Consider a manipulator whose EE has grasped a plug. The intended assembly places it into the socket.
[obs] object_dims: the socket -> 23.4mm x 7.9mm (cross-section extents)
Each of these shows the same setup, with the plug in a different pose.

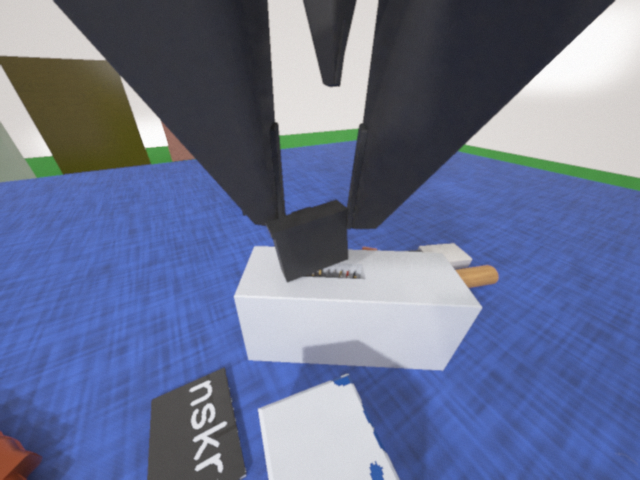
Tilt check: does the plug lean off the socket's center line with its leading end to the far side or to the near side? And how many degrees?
far side, 2°
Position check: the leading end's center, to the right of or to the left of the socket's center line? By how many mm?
left, 6 mm
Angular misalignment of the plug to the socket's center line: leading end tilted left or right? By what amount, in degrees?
right, 8°
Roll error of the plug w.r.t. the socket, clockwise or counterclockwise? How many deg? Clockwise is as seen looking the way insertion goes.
counterclockwise, 24°
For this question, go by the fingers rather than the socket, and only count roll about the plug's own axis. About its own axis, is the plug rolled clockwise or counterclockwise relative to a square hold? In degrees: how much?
counterclockwise, 24°
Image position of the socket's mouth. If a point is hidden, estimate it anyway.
(330, 270)

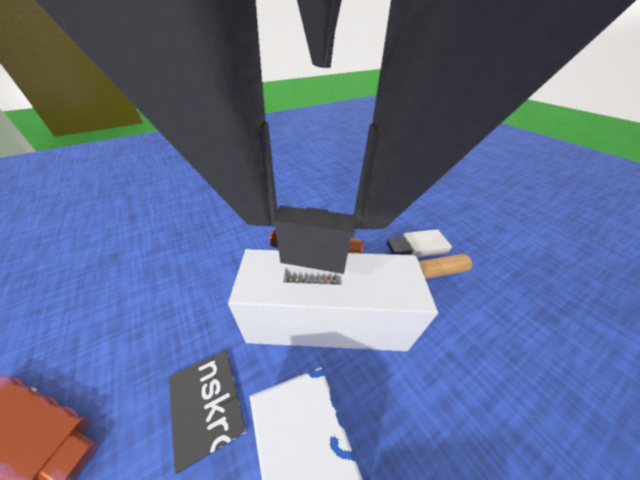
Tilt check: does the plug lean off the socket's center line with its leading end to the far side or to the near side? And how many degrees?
0°
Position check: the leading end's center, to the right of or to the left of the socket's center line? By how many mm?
0 mm
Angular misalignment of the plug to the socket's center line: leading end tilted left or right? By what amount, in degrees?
0°
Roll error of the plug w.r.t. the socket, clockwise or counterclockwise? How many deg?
clockwise, 10°
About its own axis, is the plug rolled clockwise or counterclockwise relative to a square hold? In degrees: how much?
clockwise, 10°
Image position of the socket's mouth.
(312, 275)

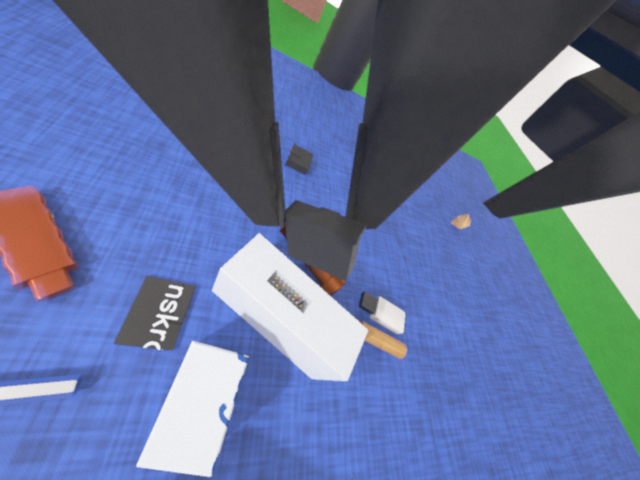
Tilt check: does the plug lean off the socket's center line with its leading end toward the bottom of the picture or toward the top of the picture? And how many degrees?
down, 16°
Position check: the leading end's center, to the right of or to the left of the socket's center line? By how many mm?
left, 2 mm
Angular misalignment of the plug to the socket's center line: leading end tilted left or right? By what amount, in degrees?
right, 24°
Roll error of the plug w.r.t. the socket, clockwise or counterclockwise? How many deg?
counterclockwise, 1°
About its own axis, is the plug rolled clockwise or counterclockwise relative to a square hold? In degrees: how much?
clockwise, 27°
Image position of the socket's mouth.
(289, 291)

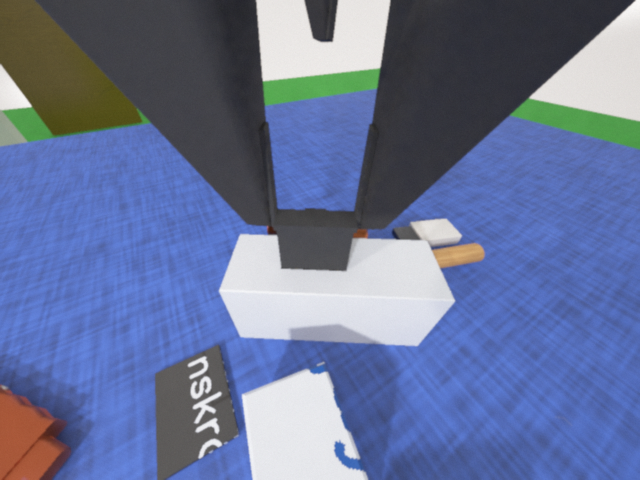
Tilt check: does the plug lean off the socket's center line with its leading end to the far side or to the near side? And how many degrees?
0°
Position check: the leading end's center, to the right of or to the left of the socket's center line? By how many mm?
0 mm
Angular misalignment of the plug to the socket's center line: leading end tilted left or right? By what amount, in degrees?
0°
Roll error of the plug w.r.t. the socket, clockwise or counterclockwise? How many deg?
0°
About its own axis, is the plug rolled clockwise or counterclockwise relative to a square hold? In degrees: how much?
0°
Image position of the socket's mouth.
(313, 261)

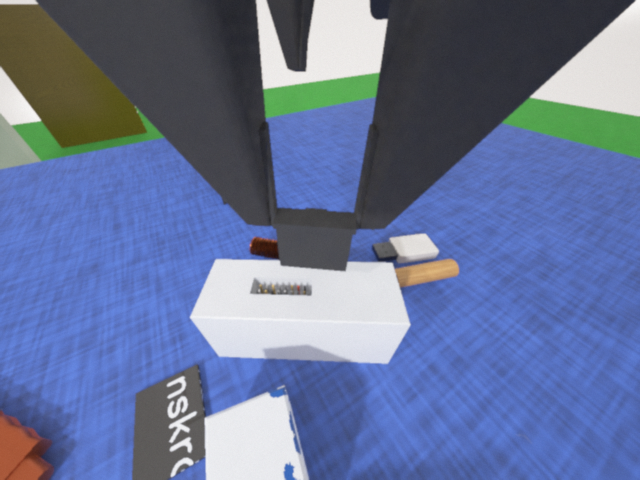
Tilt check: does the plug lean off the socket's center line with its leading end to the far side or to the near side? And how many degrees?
far side, 1°
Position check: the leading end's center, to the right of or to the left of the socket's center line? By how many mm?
right, 13 mm
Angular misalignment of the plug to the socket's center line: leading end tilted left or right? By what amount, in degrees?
left, 1°
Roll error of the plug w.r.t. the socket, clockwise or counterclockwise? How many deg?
clockwise, 3°
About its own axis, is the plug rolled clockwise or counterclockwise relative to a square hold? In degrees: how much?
clockwise, 3°
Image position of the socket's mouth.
(281, 286)

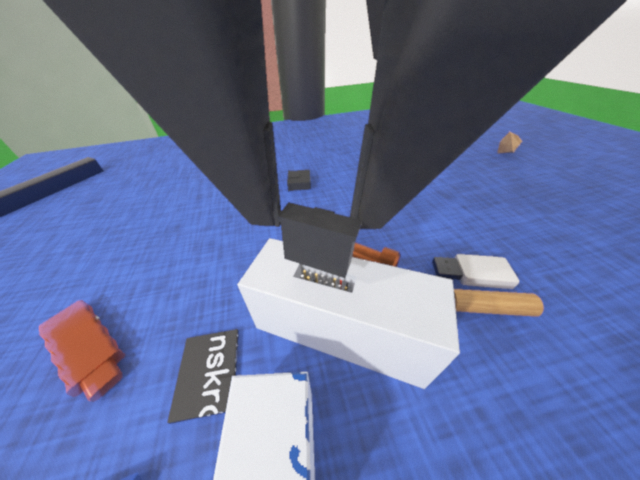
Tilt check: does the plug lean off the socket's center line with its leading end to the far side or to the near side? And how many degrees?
far side, 1°
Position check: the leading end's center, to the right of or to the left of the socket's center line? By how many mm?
left, 2 mm
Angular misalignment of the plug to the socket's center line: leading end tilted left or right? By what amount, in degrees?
left, 3°
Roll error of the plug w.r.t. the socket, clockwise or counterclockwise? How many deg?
clockwise, 2°
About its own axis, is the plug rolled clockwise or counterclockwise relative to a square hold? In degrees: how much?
clockwise, 19°
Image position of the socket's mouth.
(324, 276)

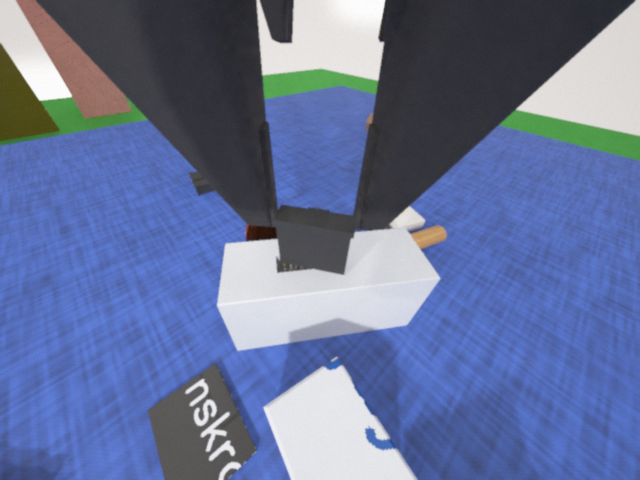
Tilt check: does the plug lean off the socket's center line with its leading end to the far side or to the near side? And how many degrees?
0°
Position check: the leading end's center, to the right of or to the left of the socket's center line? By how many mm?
right, 2 mm
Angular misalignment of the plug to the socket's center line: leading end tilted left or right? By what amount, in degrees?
right, 2°
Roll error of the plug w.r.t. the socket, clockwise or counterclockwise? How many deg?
clockwise, 23°
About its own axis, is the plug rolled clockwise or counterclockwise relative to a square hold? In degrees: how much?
clockwise, 11°
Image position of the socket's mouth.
(308, 260)

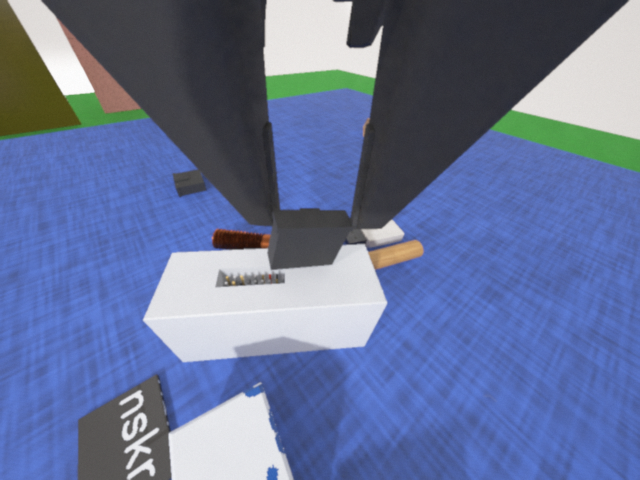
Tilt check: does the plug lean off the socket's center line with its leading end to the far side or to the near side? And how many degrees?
far side, 3°
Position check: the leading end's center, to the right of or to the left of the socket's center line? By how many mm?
right, 18 mm
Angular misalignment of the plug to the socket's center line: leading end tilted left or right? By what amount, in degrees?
left, 11°
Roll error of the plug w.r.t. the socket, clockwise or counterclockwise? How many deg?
counterclockwise, 10°
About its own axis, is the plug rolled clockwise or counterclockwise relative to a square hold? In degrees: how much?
counterclockwise, 19°
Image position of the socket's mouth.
(251, 276)
